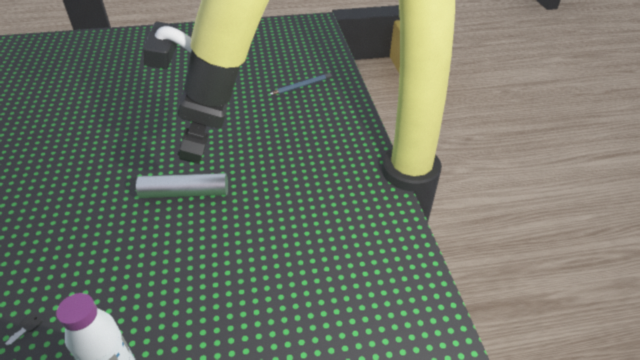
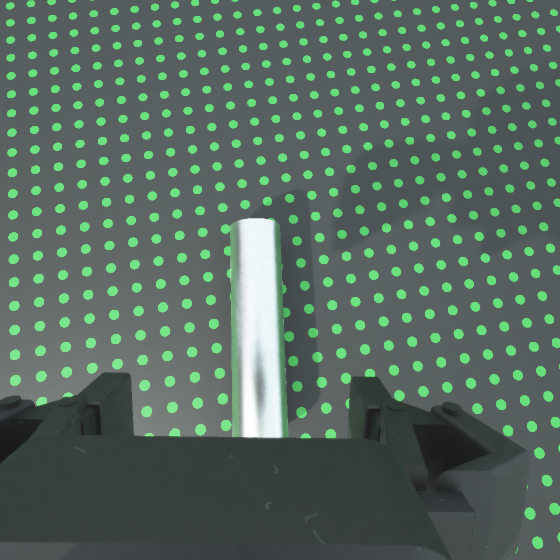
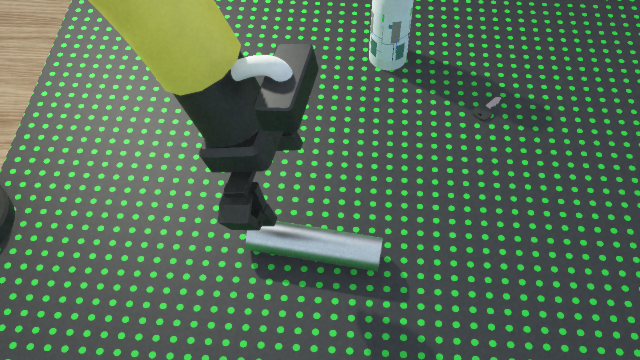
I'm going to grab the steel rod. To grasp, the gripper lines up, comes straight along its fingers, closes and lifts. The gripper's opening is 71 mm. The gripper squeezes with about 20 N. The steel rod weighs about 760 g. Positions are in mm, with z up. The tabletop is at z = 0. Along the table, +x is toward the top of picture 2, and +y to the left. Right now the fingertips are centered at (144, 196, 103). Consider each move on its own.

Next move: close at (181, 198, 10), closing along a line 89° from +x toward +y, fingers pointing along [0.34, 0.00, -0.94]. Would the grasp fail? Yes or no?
No

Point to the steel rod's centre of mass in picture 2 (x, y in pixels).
(257, 326)

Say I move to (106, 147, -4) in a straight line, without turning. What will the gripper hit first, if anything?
The steel rod

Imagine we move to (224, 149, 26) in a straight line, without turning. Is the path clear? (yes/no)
no
